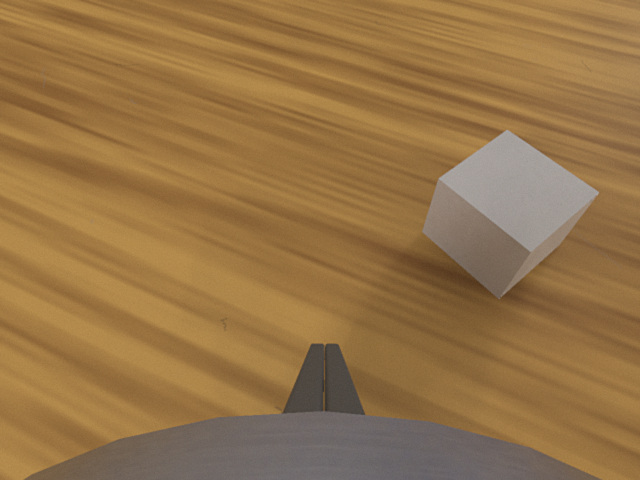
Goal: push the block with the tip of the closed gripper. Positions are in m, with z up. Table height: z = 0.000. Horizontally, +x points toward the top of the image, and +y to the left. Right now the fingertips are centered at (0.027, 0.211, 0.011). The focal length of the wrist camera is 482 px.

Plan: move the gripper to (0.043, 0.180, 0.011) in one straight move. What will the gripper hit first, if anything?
Nothing

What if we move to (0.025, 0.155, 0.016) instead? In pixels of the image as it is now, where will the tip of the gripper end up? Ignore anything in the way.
(555, 363)
